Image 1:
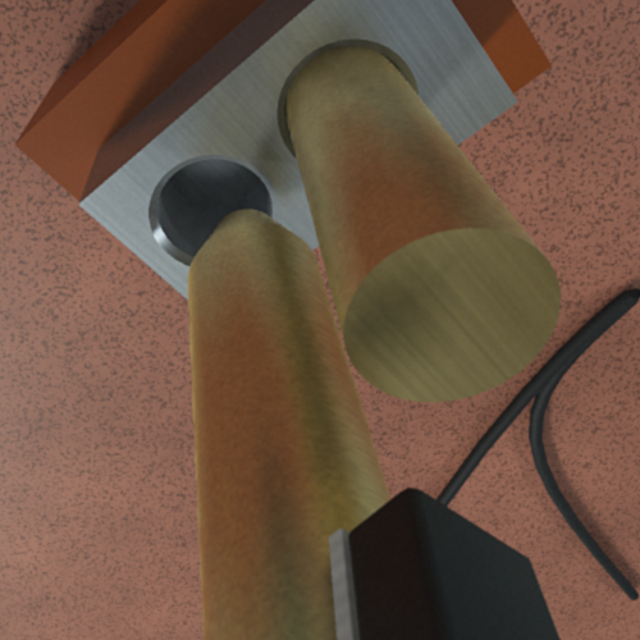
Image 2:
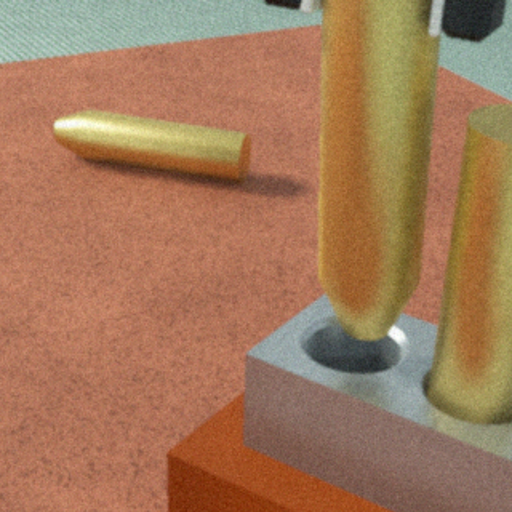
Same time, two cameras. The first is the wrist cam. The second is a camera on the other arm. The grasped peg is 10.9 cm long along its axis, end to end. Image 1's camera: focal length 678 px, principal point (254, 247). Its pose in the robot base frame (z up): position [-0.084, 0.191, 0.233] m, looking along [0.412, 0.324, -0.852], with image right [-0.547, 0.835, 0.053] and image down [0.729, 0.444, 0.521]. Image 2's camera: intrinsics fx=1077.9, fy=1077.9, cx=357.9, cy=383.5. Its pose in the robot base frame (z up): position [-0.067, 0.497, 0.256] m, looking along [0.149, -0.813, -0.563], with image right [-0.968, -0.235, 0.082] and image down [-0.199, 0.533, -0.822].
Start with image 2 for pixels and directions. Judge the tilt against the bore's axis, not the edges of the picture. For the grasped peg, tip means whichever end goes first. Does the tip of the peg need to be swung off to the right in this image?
No.
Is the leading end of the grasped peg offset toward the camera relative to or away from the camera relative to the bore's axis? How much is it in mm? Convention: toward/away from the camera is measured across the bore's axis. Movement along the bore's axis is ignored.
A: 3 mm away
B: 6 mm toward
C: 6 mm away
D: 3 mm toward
B
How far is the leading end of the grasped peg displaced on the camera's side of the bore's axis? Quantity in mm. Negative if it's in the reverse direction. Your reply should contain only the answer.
+6
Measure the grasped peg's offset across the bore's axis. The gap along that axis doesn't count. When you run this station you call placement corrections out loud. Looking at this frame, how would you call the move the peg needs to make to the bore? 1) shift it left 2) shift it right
1
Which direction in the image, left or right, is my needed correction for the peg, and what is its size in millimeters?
Left, 3 mm
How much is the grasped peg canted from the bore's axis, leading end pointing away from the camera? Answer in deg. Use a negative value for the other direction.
+4.5
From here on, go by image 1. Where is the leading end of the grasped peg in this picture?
(245, 235)
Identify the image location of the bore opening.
(215, 215)
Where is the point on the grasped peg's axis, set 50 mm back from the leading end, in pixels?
(274, 399)
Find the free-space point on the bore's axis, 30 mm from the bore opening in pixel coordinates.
(215, 285)
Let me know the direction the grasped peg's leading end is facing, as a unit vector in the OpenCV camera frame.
[-0.11, -0.58, 0.81]
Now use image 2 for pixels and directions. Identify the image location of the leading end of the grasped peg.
(367, 325)
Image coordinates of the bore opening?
(354, 343)
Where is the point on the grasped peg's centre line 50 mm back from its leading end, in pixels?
(374, 165)
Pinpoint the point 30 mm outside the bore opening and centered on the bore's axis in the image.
(363, 252)
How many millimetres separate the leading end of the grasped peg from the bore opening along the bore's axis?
10 mm
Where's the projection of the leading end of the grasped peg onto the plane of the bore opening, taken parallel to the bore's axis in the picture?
(363, 355)
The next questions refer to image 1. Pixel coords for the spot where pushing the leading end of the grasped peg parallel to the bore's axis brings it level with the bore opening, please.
(244, 213)
